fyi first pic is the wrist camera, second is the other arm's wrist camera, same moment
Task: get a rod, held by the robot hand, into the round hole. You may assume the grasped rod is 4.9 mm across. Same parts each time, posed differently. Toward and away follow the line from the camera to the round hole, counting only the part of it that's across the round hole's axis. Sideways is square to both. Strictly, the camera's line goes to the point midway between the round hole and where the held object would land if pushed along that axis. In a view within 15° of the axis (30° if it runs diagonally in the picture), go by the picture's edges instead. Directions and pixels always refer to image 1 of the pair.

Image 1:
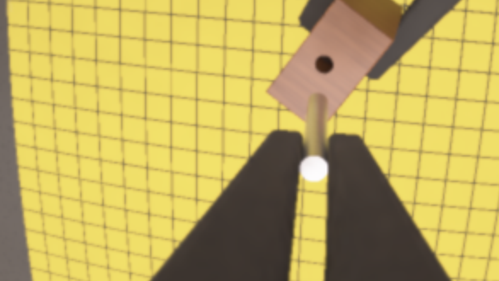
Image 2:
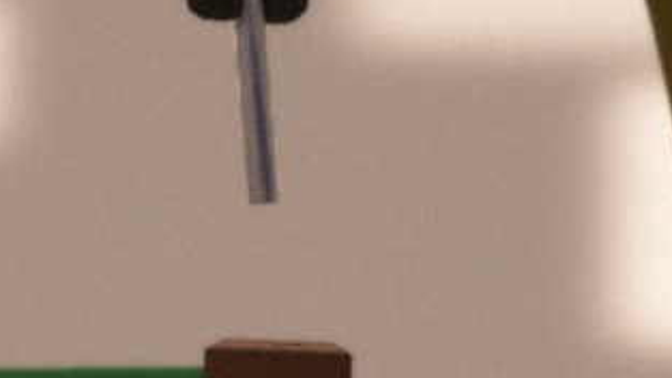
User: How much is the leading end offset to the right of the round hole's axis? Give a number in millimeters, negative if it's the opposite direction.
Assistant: +4
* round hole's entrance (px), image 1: (324, 64)

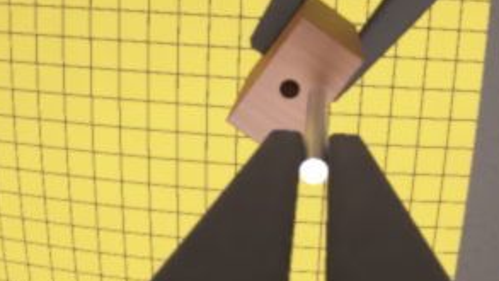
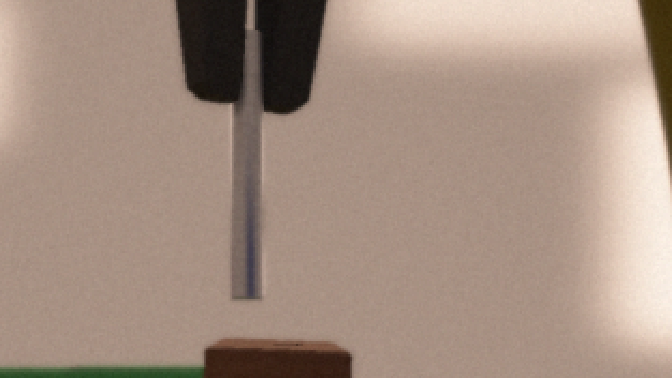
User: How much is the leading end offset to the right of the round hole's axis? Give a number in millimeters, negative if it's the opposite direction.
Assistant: +7
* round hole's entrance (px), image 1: (289, 89)

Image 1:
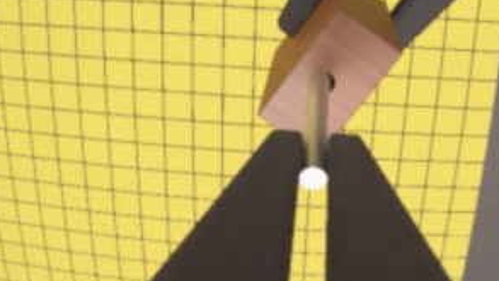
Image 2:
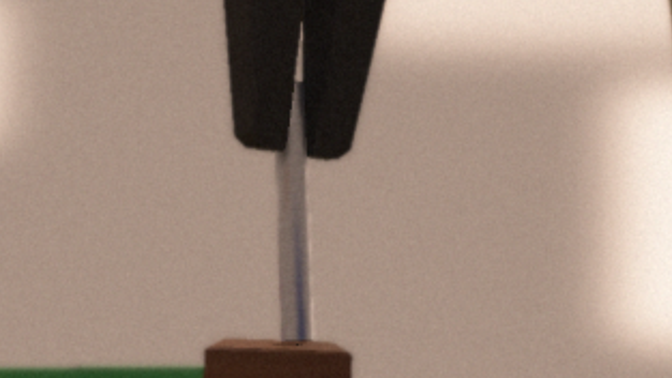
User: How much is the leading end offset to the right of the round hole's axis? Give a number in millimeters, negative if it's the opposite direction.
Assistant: -1
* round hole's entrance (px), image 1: (324, 83)

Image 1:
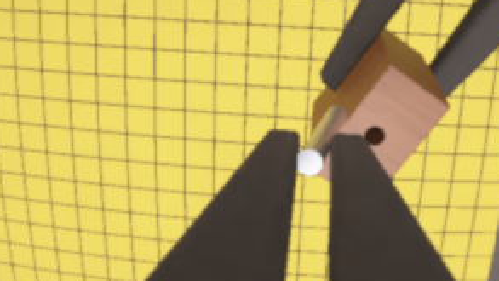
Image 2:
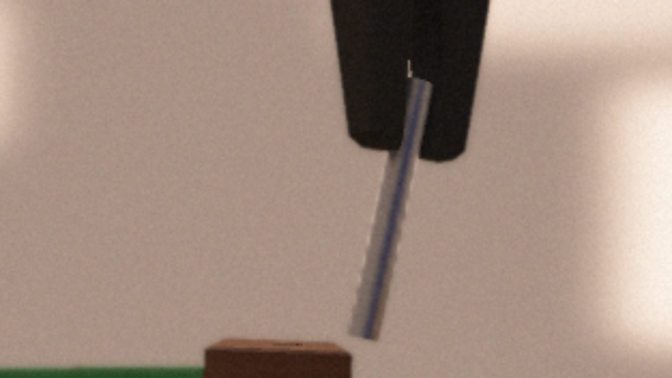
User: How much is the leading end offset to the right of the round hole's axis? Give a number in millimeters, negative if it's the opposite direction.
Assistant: -9
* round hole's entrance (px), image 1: (374, 136)
